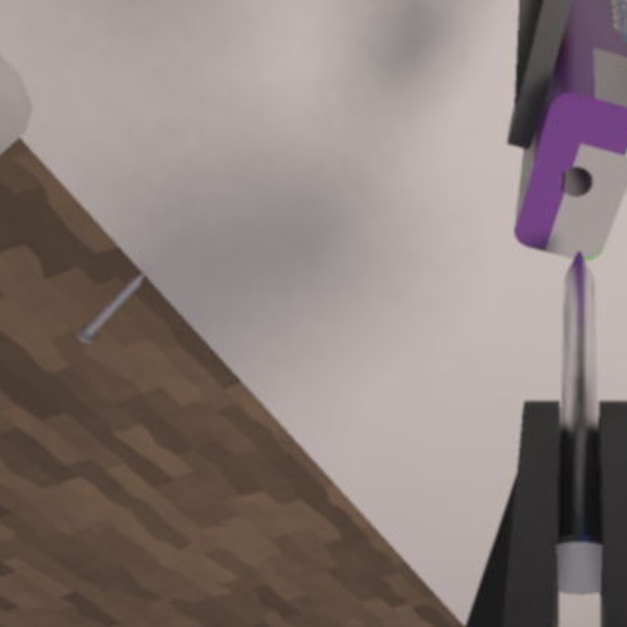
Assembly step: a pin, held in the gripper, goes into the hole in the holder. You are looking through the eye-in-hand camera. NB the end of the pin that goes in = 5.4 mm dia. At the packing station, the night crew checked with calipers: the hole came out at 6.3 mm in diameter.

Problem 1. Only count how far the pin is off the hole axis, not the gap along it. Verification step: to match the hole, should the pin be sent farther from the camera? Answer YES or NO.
NO
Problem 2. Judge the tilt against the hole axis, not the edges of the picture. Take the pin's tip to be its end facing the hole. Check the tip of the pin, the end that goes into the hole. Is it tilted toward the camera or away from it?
Toward the camera
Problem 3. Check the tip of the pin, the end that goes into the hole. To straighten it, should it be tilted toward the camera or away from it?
Away from it
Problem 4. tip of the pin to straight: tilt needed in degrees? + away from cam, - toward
+3°
